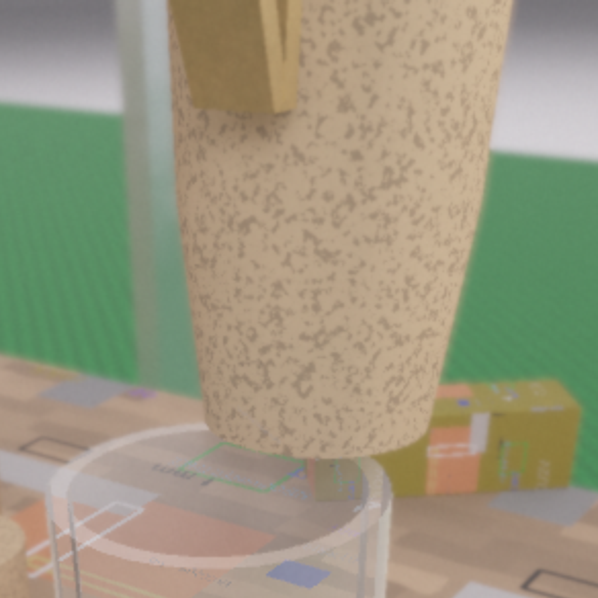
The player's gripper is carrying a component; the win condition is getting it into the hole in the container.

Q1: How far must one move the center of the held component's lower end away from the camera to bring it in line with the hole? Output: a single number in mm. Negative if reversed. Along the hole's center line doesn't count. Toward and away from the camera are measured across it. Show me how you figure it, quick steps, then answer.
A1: Lower end at [315, 418], hole at [217, 487]
Gap along the axis ≈ 2.1 mm
Pushed straight in, it lands at [315, 436]
Its miss has a component of 49.6 px away from the camera
Scale that way ≈ 3.68 px/mm
Offset = 49.6 / 3.68 = 13.5 mm
Answer: -13.5
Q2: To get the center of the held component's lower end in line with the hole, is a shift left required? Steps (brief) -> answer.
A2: Lower end at [315, 418], hole at [217, 487]
Gap along the axis ≈ 2.1 mm
Pushed straight in, it lands at [315, 436]
Its miss has a component of 97.3 px right
Scale that way ≈ 9.15 px/mm
Offset = 97.3 / 9.15 = 10.6 mm
Answer: Yes
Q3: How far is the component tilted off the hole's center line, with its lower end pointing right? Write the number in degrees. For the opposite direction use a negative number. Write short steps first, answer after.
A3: Lower end at [315, 418]
30 mm back along its center line: [331, 120]
If it were straight, that would be at [324, 122]
The difference has a component of 7.7 px right
At about 10.19 px/mm, that's 7.7 / 10.19 = 0.8 mm
Its top leans asin(0.8 / 30) = 2° that way, so its lower end points left
Answer: -2
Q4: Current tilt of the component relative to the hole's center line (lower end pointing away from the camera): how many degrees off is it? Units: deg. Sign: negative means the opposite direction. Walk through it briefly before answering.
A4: If it were straight, the component would be seen about 69° from end-on
It's seen about 71° from end-on
Its top leans 71 - 69 = 2° away from the camera, so its lower end points towards the camera
Answer: -2
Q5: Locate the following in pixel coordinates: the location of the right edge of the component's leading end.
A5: [427, 420]
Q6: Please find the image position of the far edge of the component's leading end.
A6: [312, 384]
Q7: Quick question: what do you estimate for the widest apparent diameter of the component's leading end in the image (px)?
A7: 223 px
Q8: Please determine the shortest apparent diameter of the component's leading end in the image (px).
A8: 73 px
